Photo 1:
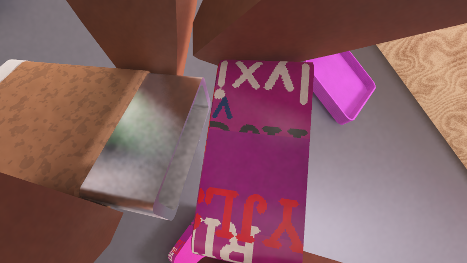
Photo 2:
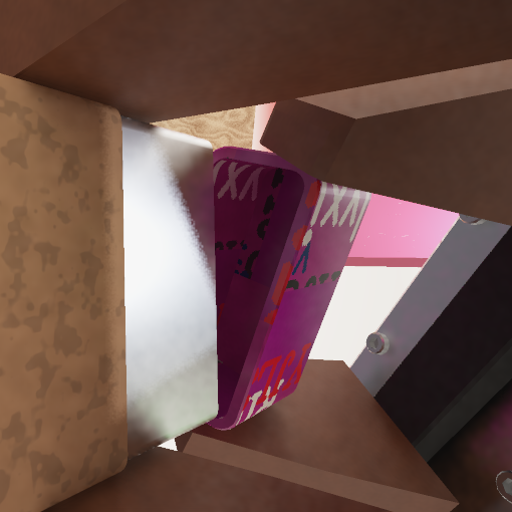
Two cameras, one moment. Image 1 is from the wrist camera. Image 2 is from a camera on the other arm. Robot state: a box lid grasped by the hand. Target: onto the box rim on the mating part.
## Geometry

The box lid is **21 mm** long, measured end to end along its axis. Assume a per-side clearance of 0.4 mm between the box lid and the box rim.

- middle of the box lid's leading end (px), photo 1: [214, 151]
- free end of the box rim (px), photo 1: [189, 142]
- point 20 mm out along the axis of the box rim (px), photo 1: [260, 153]
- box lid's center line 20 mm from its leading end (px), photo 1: [295, 161]
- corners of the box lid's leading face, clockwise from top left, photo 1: [219, 51], [230, 86], [210, 232], [187, 260]
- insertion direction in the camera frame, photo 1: [-0.97, -0.13, 0.19]
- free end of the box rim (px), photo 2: [173, 277]
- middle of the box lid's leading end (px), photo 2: [218, 290]
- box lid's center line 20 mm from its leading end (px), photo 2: [277, 280]
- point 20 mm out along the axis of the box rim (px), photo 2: [241, 271]
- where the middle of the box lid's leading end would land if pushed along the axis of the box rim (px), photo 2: [187, 294]
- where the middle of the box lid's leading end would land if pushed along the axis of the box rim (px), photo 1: [184, 146]

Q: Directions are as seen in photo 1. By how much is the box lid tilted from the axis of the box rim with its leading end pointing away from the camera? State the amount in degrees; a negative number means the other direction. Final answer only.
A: 0

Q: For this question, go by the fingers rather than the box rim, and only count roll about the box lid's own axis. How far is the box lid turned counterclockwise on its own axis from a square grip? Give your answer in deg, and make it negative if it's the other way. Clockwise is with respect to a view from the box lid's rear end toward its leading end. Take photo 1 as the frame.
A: -10

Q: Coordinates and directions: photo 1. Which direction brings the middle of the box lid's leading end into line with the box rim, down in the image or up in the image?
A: up

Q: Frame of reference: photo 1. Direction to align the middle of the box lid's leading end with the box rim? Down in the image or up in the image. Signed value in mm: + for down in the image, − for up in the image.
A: -1

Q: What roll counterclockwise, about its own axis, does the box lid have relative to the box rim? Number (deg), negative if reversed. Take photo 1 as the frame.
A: +20

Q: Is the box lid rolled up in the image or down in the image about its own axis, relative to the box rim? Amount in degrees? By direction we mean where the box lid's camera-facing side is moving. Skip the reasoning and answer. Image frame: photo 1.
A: down, 20°

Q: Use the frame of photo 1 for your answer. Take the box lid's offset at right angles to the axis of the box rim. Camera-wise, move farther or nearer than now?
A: Farther

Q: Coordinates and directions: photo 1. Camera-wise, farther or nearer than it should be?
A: Nearer

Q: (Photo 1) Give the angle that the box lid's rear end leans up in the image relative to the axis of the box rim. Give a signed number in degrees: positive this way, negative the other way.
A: +2

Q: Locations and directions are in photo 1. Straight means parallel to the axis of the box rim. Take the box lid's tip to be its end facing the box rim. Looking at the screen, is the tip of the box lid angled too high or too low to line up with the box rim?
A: Too low

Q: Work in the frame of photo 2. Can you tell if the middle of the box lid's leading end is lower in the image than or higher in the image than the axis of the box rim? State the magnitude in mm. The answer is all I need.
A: lower, 3 mm

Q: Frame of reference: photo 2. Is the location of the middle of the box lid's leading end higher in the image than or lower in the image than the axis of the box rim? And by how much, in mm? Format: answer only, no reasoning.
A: lower, 3 mm
